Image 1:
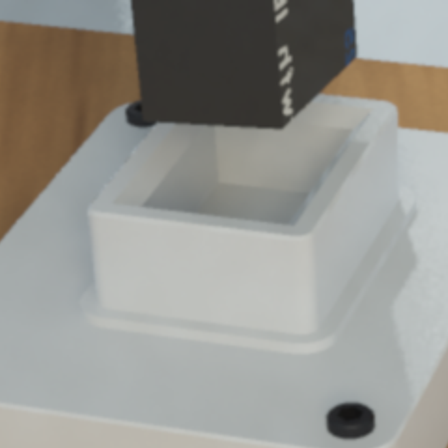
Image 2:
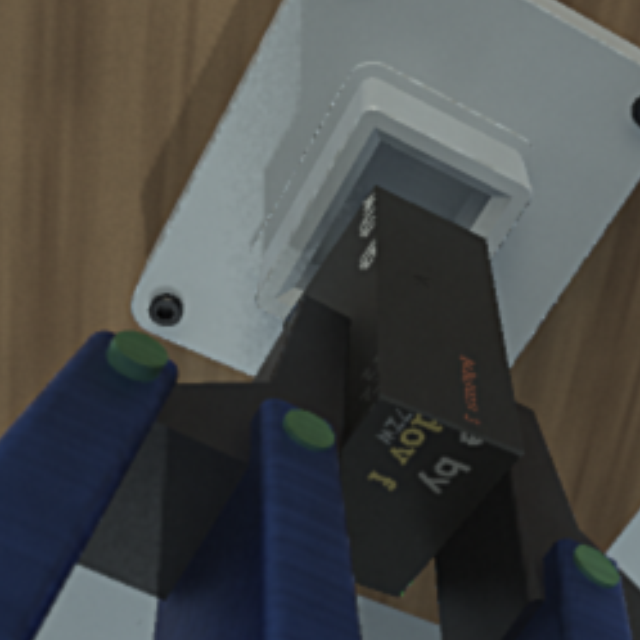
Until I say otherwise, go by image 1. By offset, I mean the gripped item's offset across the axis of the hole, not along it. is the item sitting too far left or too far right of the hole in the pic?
too far right
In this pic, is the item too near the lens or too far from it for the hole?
Too far
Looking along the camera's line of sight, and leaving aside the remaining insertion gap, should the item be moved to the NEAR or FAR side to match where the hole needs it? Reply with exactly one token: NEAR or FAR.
NEAR
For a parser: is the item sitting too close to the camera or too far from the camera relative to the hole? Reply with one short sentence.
It is too far from the camera.
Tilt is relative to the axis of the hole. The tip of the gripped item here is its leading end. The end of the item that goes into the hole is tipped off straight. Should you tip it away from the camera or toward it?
away
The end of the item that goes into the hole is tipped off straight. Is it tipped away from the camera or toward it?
toward
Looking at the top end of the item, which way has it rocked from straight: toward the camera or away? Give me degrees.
Away from the camera, 7°
